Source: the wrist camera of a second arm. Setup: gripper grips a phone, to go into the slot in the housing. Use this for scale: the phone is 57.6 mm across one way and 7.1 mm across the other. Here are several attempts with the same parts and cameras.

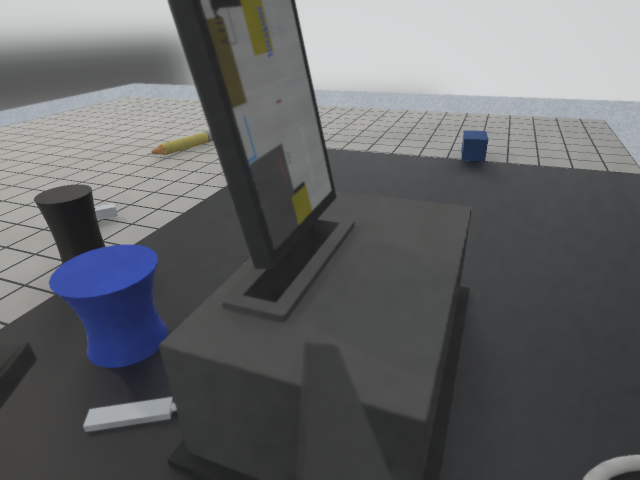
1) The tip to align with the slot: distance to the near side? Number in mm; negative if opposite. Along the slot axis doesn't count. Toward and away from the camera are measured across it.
-2.7
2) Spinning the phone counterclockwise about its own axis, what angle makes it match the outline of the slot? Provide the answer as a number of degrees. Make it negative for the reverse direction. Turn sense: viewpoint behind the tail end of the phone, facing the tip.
1
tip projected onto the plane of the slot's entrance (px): (302, 257)

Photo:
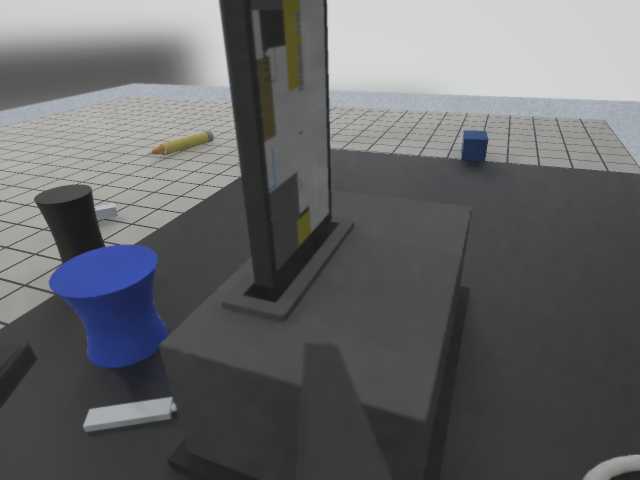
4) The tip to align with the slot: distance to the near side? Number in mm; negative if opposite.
2.9
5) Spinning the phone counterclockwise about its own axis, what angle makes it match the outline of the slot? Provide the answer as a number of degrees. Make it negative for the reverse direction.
0
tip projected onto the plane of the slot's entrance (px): (298, 250)

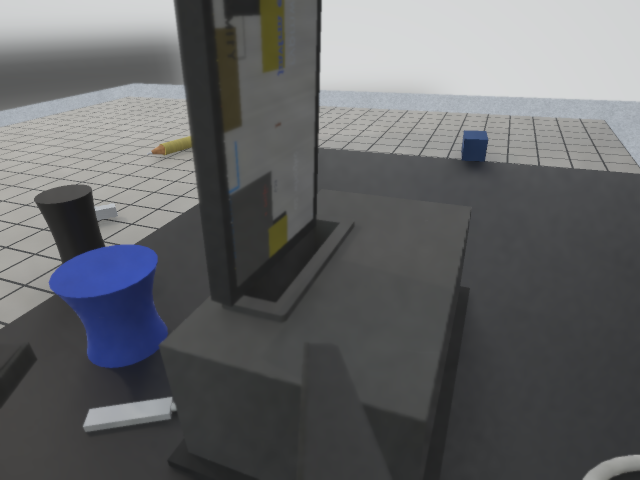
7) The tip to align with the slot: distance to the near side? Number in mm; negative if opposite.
-17.9
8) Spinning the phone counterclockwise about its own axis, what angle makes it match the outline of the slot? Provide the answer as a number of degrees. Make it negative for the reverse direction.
3
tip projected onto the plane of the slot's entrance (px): (273, 281)

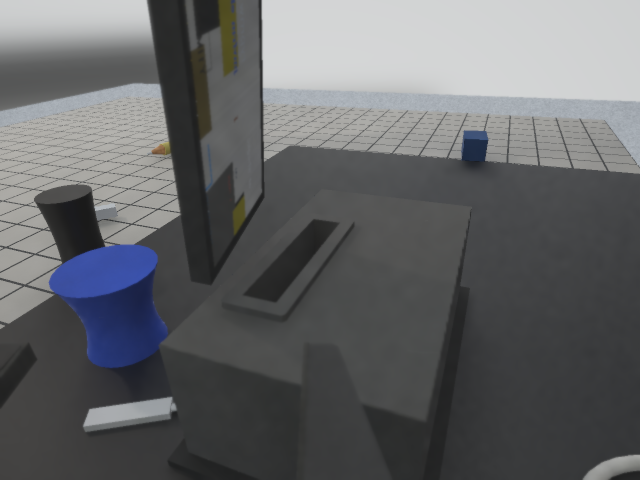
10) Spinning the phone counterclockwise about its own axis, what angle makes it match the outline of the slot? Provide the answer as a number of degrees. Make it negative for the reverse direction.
-10
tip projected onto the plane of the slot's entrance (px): (235, 255)
